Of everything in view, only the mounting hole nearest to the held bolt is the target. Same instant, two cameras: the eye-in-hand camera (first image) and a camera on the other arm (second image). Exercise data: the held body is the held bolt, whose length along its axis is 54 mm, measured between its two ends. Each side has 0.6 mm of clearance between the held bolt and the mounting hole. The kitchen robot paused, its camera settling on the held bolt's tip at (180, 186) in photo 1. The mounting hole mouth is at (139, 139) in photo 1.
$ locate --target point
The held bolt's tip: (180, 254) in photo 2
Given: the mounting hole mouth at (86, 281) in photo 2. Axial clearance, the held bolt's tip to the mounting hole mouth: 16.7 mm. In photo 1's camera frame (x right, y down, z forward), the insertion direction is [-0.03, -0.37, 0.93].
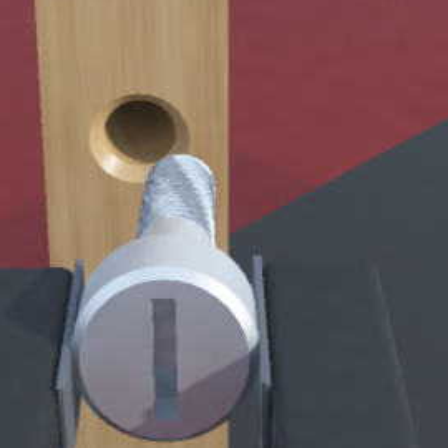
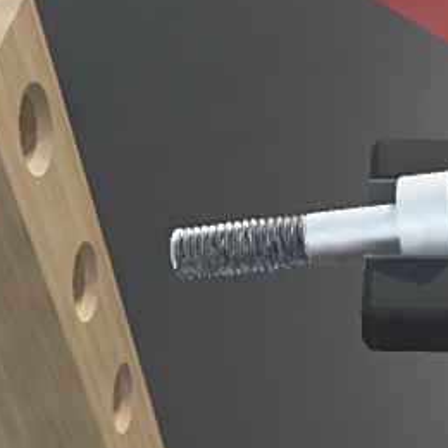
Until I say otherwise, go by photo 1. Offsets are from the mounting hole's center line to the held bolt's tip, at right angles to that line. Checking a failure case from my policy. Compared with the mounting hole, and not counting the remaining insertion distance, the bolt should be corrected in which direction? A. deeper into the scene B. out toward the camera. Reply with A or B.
A
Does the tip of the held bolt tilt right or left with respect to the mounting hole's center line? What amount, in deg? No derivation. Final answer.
1.6° right
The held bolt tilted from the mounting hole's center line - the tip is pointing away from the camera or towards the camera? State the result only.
Away
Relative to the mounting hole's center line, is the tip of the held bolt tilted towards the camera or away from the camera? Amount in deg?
10.8° away
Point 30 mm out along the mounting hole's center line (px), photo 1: (129, 245)
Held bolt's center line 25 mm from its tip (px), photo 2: (307, 240)
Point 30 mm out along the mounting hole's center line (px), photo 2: (246, 284)
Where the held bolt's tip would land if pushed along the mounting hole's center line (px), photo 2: (92, 253)
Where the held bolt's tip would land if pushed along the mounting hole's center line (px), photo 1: (181, 131)
